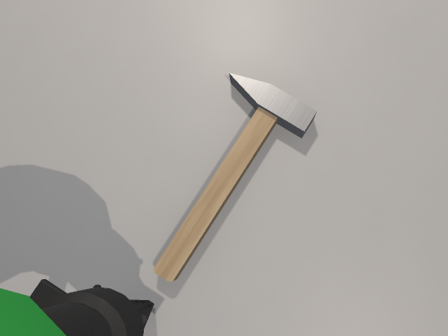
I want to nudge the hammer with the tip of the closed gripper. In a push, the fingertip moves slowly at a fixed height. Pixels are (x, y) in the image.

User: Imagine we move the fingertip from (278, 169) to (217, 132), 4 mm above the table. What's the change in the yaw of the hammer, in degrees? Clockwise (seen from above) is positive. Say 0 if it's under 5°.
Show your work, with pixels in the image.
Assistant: In the image, it goes mostly left.
The center of mass is at (270, 116).
The push's line passes below the center of mass.
Pushing left, below the center of mass, turns it clockwise.
Answer: 49
